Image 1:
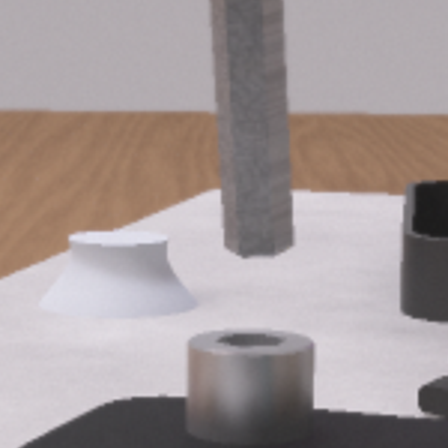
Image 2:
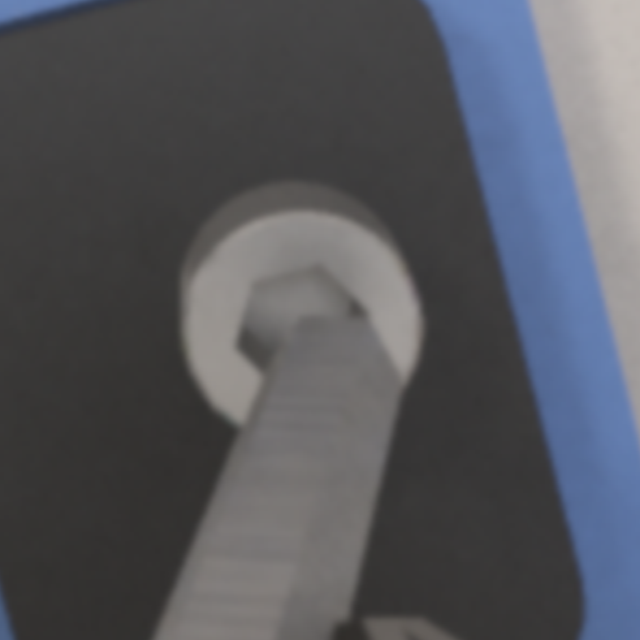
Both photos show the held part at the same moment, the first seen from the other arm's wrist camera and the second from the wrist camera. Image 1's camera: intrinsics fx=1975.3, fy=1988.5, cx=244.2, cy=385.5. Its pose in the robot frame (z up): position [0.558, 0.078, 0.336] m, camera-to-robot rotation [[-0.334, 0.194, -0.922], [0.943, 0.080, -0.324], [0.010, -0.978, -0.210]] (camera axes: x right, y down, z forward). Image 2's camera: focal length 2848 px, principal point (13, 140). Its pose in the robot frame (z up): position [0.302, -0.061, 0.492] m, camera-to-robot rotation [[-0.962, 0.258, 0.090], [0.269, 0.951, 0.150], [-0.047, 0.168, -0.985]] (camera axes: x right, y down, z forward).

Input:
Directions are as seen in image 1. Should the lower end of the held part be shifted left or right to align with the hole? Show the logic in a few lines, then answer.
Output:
Tip at (259, 250), hole at (250, 340)
Gap along the axis ≈ 12.3 mm
Pushed straight in, it lands at (258, 338)
Its miss has a component of 7.4 px right
Scale that way ≈ 7.21 px/mm
Offset = 7.4 / 7.21 = 1.0 mm
=> Left

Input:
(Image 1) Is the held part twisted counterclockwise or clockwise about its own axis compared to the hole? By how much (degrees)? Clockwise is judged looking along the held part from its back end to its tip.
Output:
16° clockwise

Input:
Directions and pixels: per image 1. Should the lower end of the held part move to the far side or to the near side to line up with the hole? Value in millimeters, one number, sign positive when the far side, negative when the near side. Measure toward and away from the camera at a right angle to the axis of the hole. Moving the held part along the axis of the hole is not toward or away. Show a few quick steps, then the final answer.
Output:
Image 1: tip at (259, 250), hole at (250, 340)
Image 2: tip at (334, 373), hole at (301, 329)
Let g be the gap along the axis, d the offset away from image 1's camera, and s the offset to the right in image 1
s ≈ 1.0 mm
In image 1 it looks 12.3 mm out along the axis: 0.98 g + 0.19 d = 12.3
In image 2 it looks 1.6 mm across the axis (right is positive): 0.93 d + 0.36 s = 1.6
Solving: g = 12.3 mm, d = 1.3 mm
=> -1.3

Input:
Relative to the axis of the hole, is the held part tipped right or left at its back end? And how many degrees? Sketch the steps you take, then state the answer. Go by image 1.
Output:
Tip at (259, 250)
30 mm back along its center line: (247, 31)
If it were straight, that would be at (262, 27)
The difference has a component of 14.1 px left
At about 7.48 px/mm, that's 14.1 / 7.48 = 1.9 mm
Its back end leans asin(1.9 / 30) = 4° that way, so its tip points right
=> 4° left

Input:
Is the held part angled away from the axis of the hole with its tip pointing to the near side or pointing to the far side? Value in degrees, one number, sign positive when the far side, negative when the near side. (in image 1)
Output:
+8
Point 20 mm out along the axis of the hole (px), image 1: (252, 195)
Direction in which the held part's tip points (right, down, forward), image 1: [0.05, 0.94, 0.34]
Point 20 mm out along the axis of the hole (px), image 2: (317, 399)
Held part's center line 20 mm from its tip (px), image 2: (306, 458)
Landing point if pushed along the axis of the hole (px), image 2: (323, 331)

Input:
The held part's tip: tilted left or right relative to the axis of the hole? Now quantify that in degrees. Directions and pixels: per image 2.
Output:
9° right

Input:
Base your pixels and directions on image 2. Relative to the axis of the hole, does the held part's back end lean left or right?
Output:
Left

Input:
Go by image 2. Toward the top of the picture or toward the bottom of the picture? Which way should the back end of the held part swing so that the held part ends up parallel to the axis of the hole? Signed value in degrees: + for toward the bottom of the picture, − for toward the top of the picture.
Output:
-2
